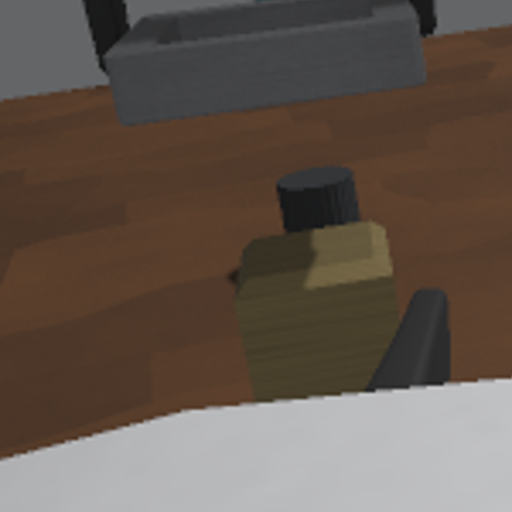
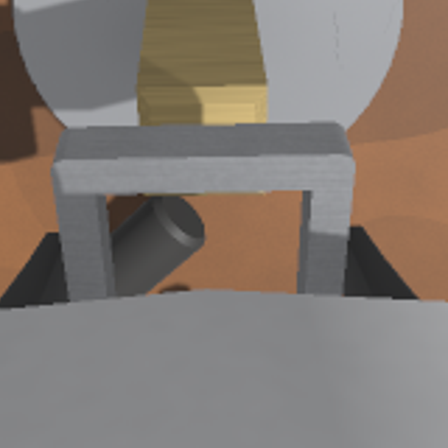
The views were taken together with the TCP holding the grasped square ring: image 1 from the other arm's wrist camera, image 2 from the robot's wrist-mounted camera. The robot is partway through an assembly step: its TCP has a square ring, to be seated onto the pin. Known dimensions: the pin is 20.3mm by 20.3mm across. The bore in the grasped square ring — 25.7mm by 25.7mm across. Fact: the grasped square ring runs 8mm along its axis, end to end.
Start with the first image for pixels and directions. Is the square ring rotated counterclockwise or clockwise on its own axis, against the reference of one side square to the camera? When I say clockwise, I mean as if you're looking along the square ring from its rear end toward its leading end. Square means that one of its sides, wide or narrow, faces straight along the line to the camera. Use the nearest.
Clockwise

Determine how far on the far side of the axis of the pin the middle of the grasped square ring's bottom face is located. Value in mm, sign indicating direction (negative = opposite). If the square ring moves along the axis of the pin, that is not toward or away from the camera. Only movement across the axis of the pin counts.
0.2
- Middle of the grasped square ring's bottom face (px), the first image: (280, 77)
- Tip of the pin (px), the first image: (311, 248)
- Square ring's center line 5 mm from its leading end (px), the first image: (273, 39)
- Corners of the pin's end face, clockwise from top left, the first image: (253, 238), (369, 220), (374, 257), (247, 278)
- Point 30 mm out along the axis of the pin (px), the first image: (271, 28)
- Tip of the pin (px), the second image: (203, 149)
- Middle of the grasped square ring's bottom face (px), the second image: (205, 238)
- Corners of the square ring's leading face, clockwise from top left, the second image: (58, 126), (346, 120), (326, 330), (86, 336)
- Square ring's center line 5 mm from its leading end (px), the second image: (205, 261)
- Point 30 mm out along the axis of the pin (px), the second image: (205, 269)
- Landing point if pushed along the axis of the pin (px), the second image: (203, 148)
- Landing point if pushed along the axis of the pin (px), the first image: (311, 247)
